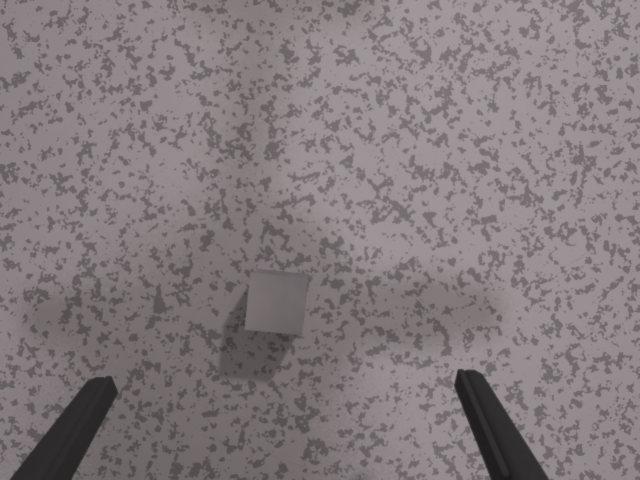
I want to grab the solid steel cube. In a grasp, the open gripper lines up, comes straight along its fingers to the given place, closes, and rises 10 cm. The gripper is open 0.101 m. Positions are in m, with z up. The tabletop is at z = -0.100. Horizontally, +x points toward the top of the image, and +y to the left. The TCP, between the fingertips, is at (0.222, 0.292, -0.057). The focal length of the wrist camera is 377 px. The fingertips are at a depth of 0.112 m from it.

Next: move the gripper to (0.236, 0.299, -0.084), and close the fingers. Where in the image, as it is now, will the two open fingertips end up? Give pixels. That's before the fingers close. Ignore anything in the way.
(136, 317) and (408, 311)

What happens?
It's held firmly, and lifts cleanly.
